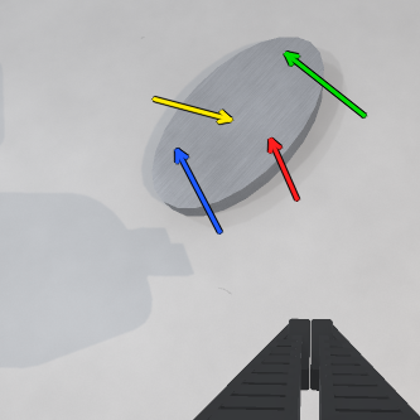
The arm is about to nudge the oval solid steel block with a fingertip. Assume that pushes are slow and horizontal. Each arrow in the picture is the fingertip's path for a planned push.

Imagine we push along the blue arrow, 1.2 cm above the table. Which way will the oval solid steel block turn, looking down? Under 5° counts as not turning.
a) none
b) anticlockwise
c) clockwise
c
